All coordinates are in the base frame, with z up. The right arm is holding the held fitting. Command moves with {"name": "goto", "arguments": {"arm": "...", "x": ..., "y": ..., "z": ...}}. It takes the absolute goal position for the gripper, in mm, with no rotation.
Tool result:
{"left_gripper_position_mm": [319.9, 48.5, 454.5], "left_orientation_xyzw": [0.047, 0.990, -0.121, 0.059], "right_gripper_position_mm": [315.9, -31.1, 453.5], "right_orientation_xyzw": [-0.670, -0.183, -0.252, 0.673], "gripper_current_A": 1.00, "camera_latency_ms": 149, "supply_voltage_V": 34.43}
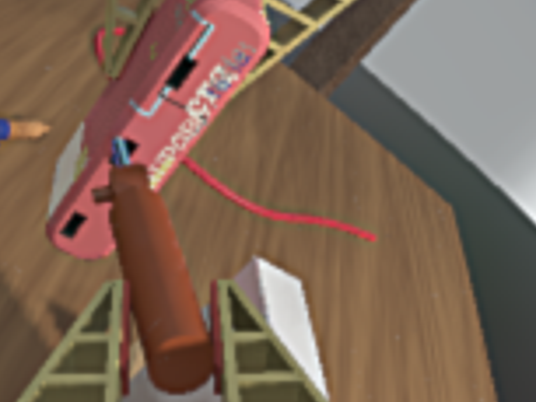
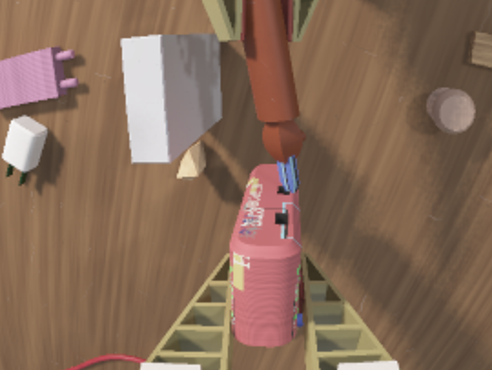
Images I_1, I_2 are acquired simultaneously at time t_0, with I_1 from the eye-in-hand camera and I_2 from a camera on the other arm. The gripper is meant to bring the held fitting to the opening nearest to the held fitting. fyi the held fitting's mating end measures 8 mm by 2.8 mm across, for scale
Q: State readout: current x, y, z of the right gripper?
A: [315.9, -31.1, 453.5]

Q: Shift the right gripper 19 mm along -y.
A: {"name": "goto", "arguments": {"arm": "right", "x": 315.9, "y": -50.1, "z": 453.5}}
